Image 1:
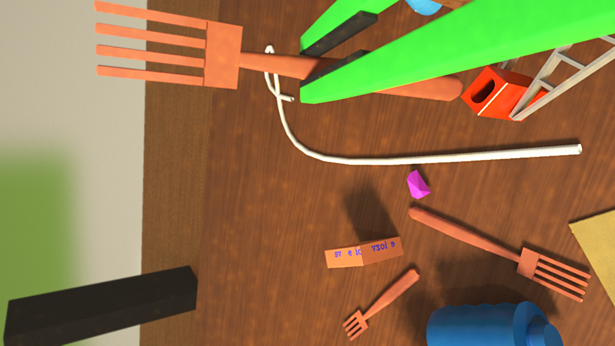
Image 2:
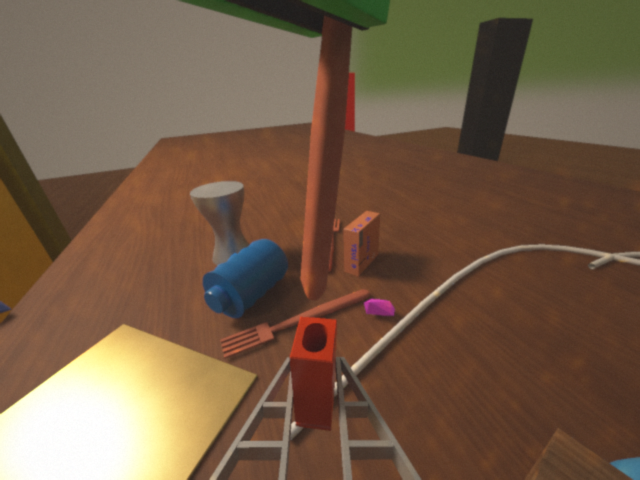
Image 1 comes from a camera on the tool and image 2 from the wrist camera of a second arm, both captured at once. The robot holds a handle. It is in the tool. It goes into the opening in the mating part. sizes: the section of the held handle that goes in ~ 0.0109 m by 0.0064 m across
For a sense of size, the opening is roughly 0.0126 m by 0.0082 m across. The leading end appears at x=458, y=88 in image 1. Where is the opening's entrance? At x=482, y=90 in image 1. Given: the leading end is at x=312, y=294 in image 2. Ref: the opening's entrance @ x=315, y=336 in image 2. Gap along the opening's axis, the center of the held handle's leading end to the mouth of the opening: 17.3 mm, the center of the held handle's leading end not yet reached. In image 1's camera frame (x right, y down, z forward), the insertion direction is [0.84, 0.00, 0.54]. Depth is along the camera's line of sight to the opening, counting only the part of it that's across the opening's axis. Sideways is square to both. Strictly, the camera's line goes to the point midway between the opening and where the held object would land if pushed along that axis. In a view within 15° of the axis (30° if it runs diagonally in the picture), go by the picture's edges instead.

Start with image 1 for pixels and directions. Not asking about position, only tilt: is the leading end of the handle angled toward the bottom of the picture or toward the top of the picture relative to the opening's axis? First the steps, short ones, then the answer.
Leading end at x=458, y=88
50 mm back along its center line: x=359, y=75
If it were straight, that would be at x=370, y=71
The difference has a component of 5.9 px toward the bottom of the picture
At about 2.94 px/mm, that's 5.9 / 2.94 = 2.0 mm
Its back end leans asin(2.0 / 50) = 2° that way, so its leading end points toward the top of the picture
So: up
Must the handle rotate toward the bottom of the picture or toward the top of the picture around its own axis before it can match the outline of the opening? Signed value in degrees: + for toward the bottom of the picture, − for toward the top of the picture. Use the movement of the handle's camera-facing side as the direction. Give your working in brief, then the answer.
Across its leading end, its midline runs from x=456, y=96 to x=460, y=81
Matched to the opening, that would run from x=453, y=95 to x=463, y=82
So it's rolled about 26° toward the top of the picture
So: 26
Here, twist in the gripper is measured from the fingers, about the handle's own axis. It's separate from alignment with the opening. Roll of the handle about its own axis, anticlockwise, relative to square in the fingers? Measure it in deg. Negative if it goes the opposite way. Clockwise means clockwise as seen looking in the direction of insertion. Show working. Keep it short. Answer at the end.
Across its leading end, its midline runs from x=456, y=96 to x=460, y=81
Square in the fingers, that would run from x=458, y=96 to x=458, y=81
So it's rolled about 22° clockwise
So: -22
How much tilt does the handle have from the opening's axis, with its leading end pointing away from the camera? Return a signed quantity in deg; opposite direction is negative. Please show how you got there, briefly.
If it were straight, the handle would be seen about 36° from end-on
It's seen about 43° from end-on
Its back end leans 43 - 36 = 7° further from the camera, so its leading end points nearer to the camera
So: -7
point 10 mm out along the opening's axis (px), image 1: x=469, y=87
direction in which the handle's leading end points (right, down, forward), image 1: [0.90, 0.00, 0.44]
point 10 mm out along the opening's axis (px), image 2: x=314, y=314
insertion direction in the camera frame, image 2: [0.00, 0.88, 0.48]
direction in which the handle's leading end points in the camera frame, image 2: [-0.09, 0.91, 0.41]
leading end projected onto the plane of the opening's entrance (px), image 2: x=313, y=333
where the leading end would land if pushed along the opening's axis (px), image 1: x=481, y=93
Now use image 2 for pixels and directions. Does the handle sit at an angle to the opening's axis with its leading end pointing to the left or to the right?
left
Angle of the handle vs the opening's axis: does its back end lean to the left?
no
